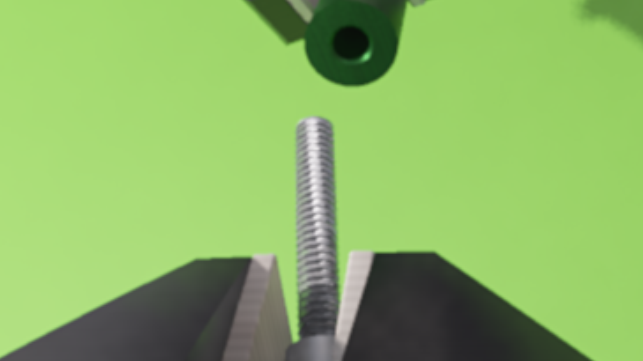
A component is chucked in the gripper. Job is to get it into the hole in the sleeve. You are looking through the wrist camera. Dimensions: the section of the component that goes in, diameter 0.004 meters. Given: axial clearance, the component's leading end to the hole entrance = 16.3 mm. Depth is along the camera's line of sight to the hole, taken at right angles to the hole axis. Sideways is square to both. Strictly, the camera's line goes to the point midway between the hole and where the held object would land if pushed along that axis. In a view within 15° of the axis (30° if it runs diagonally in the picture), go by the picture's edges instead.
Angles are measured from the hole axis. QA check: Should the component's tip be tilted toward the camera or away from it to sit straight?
The tip should be tilted 18° away from the camera.
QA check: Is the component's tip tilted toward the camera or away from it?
The tip is tilted 18° toward the camera.
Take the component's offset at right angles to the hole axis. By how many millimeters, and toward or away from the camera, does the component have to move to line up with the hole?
2.9 mm toward the camera.
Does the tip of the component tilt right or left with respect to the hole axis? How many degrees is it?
left, 13 deg
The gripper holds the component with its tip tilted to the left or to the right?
The tip is tilted to the left.
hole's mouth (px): (350, 44)
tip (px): (314, 128)
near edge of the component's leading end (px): (320, 115)
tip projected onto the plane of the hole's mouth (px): (335, 64)
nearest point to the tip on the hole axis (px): (331, 106)
